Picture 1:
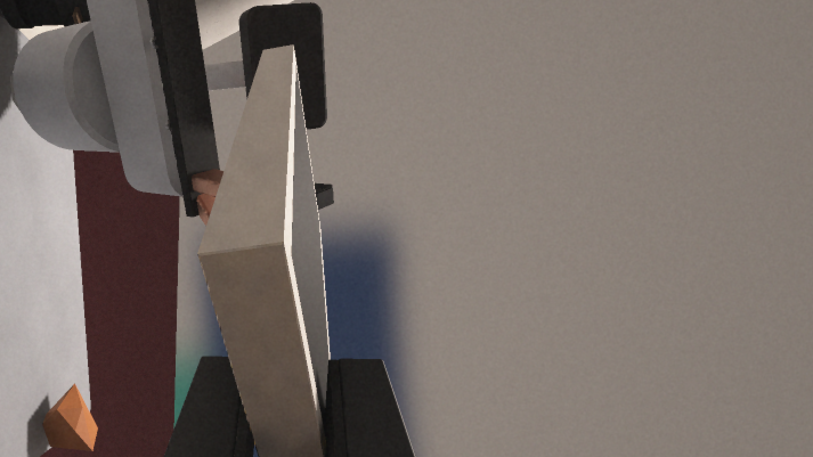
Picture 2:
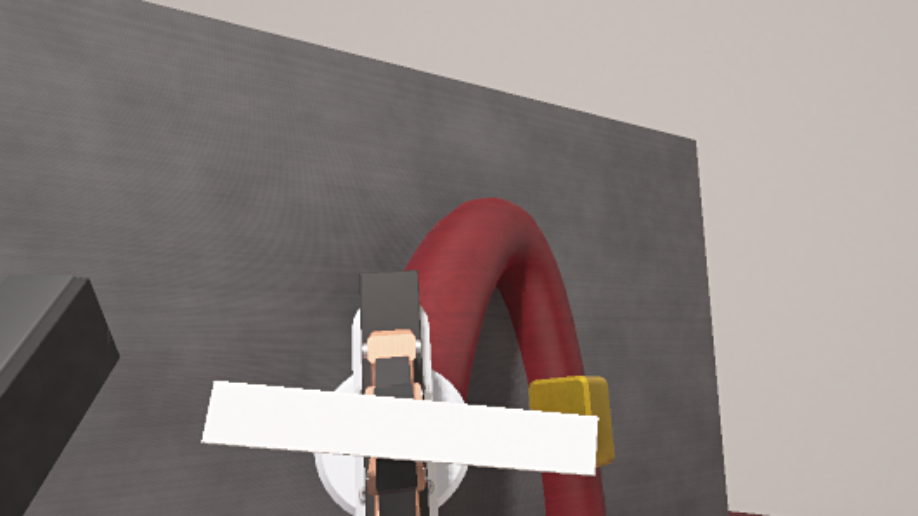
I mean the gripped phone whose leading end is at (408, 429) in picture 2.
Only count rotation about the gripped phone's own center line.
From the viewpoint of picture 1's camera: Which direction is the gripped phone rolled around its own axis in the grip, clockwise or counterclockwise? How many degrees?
10° counterclockwise
